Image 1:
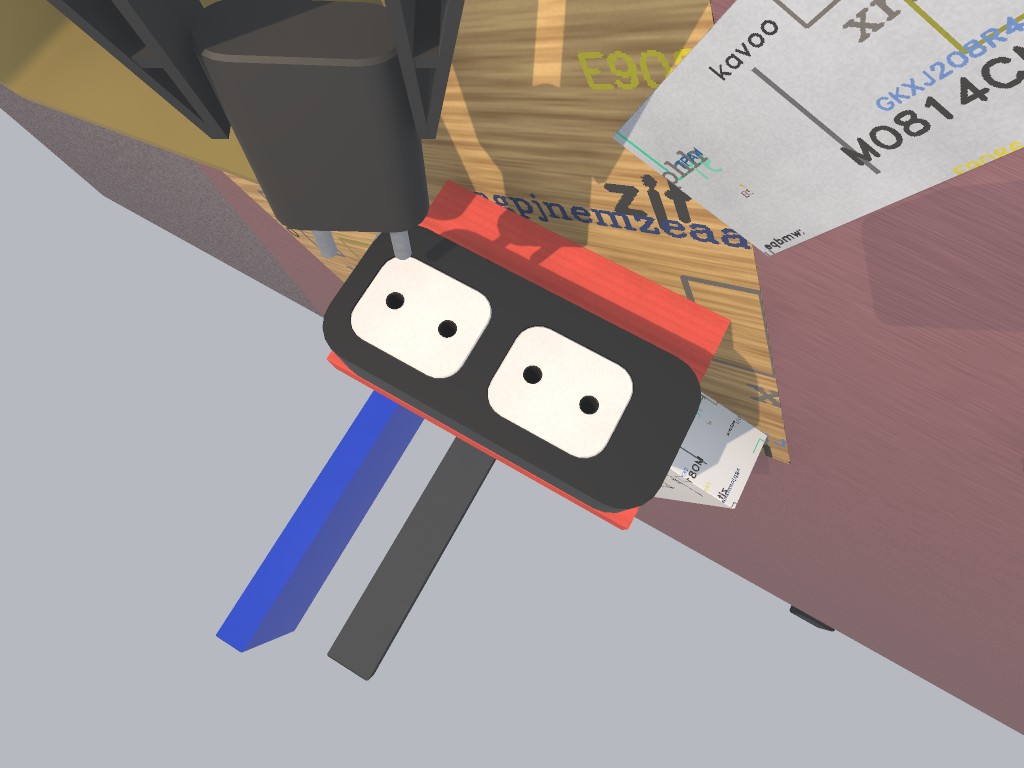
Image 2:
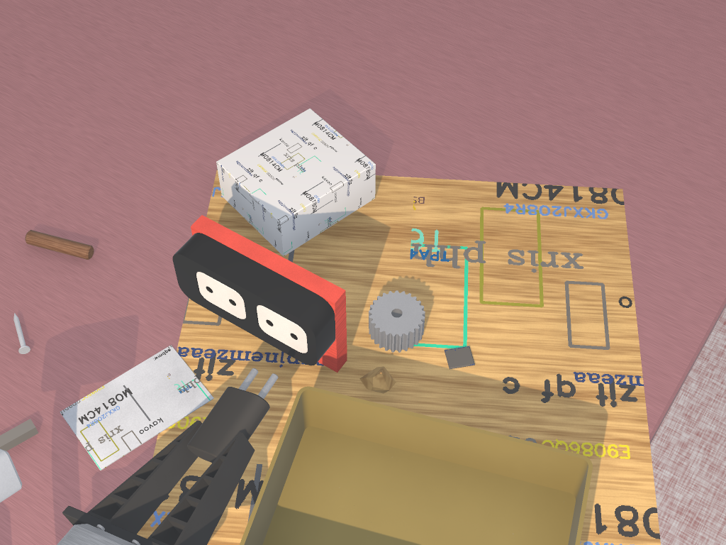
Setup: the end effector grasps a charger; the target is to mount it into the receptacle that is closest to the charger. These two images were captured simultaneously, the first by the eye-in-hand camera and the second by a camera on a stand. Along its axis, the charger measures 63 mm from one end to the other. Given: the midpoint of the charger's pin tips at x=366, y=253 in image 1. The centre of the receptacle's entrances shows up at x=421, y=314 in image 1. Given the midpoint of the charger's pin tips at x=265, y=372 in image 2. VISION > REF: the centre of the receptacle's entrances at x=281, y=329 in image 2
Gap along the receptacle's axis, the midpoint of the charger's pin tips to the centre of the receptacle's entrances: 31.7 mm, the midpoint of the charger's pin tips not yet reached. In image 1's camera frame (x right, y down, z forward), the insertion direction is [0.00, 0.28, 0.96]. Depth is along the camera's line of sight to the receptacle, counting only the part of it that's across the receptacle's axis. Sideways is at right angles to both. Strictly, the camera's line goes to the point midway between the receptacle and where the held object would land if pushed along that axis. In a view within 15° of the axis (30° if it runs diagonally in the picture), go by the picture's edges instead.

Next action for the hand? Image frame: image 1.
Swing the charger's back end 6° to the left and 7° toward the viewer, pivoting on its tip. Roll it 29° clockwise, as seen from its back end. Shift the charger 7 mm to the right and 8 mm toward the viewer. Then push it straight in.

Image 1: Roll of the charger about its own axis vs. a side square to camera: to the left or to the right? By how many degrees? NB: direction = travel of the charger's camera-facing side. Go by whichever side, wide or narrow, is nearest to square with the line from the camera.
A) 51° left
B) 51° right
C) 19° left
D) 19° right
C
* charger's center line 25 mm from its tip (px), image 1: x=346, y=186
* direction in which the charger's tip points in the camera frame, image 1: [-0.04, 0.42, 0.91]
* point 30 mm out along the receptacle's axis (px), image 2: x=253, y=363
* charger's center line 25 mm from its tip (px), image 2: x=243, y=405
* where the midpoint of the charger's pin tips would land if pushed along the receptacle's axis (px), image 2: x=295, y=336
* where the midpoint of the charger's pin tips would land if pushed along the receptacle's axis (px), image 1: x=390, y=300
